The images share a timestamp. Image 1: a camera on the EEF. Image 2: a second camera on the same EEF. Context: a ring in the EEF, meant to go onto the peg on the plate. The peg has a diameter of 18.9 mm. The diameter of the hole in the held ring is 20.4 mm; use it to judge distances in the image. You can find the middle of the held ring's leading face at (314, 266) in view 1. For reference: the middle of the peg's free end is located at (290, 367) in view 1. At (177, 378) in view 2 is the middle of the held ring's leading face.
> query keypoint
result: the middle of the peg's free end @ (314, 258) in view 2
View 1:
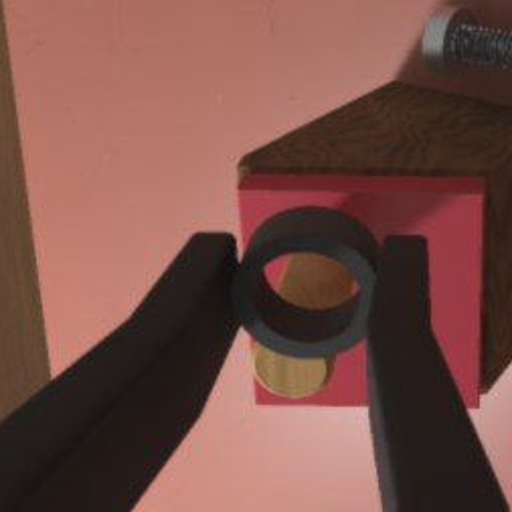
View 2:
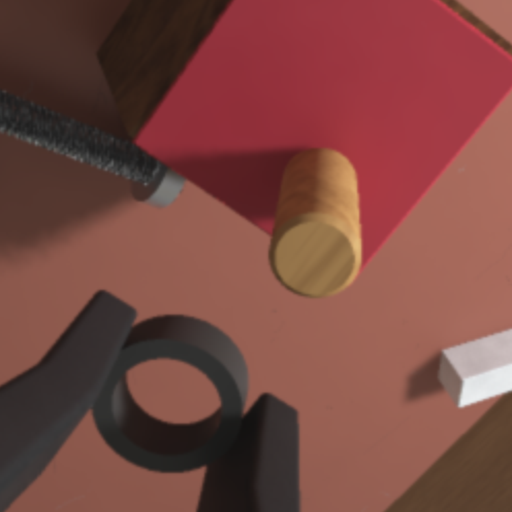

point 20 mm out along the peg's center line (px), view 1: (269, 432)
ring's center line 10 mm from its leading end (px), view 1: (307, 296)
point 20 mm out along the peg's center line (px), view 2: (312, 304)
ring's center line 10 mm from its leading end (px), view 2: (167, 406)
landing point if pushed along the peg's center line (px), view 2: (186, 351)
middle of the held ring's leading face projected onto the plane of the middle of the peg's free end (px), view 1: (323, 239)
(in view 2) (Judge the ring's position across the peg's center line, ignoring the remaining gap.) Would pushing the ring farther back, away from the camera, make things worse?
Yes
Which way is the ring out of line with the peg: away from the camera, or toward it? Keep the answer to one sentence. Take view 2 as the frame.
It is out of line away from the camera.
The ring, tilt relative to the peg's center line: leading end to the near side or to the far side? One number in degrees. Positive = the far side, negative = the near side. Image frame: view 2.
2
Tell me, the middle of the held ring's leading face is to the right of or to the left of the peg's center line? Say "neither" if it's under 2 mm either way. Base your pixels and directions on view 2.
left
